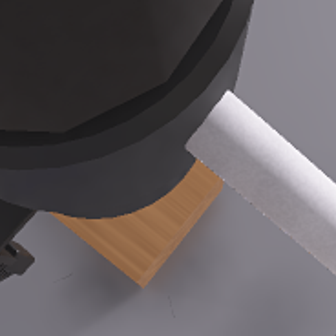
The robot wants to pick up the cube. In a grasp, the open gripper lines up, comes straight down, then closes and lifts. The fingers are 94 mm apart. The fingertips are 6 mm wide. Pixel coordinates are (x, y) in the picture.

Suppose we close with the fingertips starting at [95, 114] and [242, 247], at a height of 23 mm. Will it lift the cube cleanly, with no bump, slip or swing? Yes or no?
Yes
